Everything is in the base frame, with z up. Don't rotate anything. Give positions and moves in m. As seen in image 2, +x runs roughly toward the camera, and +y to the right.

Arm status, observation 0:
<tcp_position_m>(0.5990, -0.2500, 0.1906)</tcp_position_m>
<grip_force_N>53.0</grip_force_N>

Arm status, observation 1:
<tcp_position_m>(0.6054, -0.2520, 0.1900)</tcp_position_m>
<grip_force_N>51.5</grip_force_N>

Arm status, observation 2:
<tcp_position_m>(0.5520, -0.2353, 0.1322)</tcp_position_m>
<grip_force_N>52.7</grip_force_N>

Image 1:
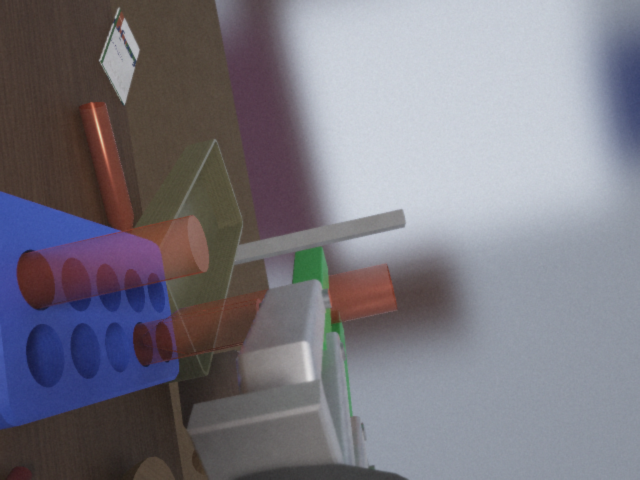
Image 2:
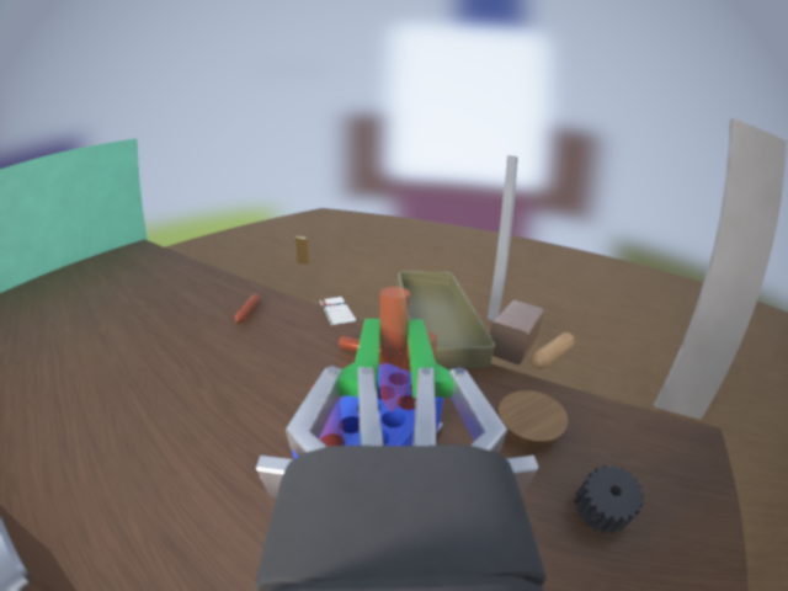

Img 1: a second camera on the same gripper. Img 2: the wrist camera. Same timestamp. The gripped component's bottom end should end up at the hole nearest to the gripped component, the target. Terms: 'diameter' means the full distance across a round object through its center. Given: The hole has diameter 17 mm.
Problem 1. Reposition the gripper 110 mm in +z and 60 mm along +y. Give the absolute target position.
(0.5520, -0.1753, 0.2422)
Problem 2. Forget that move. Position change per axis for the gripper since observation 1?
(-0.0534, 0.0167, -0.0578)
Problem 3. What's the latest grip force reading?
52.7 N
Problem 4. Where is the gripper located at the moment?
(0.5520, -0.2353, 0.1322)
